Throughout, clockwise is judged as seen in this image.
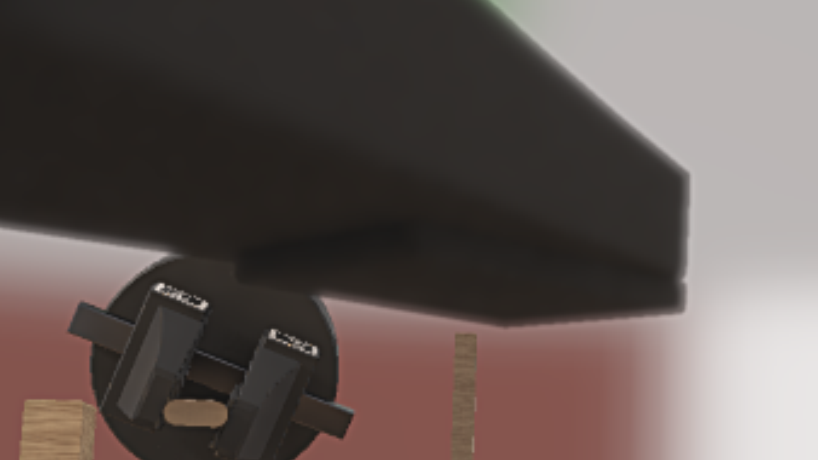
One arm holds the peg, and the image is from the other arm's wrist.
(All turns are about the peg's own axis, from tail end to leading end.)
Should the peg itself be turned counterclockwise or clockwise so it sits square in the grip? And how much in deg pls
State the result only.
Clockwise, 19°

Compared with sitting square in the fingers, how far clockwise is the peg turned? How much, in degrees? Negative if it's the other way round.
-19

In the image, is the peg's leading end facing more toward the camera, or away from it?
Toward
